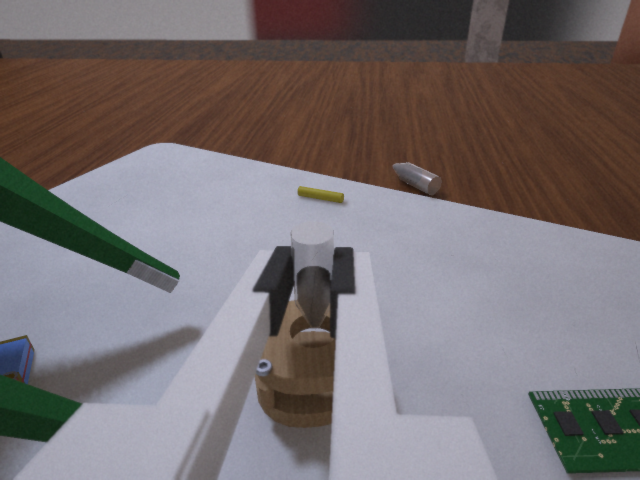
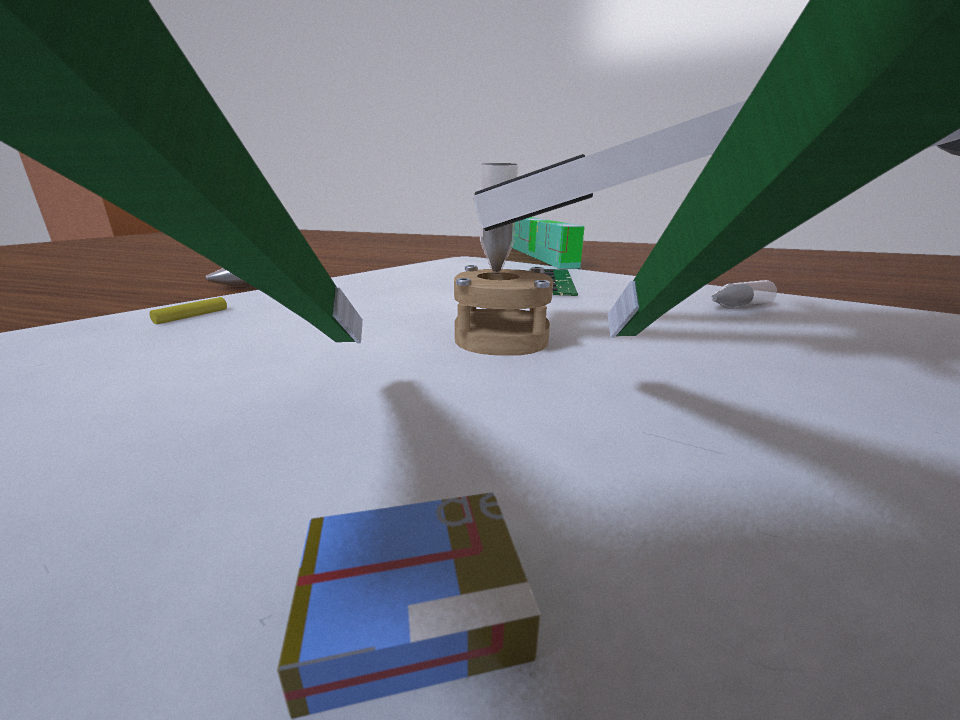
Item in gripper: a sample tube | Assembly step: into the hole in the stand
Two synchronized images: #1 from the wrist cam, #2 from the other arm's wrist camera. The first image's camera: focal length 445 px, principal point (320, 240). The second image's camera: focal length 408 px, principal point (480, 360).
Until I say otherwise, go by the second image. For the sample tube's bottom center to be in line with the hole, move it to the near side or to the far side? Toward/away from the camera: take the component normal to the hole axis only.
near side
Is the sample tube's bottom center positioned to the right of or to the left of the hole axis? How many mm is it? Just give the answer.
left, 0.8 mm
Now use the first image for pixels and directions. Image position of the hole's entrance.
(313, 329)
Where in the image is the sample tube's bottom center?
(315, 325)
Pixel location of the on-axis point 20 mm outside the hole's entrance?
(312, 288)
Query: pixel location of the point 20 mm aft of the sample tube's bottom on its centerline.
(313, 284)
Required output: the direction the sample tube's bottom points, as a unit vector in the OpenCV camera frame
[0.02, 0.83, 0.55]
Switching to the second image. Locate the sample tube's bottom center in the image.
(496, 273)
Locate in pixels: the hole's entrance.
(498, 276)
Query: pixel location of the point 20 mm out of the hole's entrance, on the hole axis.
(499, 226)
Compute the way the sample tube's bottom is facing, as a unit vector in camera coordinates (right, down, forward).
[-0.01, 0.93, 0.38]
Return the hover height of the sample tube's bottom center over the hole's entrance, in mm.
1.1 mm
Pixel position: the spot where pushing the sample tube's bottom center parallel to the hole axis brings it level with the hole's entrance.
(496, 275)
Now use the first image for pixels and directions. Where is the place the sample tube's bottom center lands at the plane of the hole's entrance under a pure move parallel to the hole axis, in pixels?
(315, 328)
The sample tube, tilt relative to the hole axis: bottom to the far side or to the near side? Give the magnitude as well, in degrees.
0°
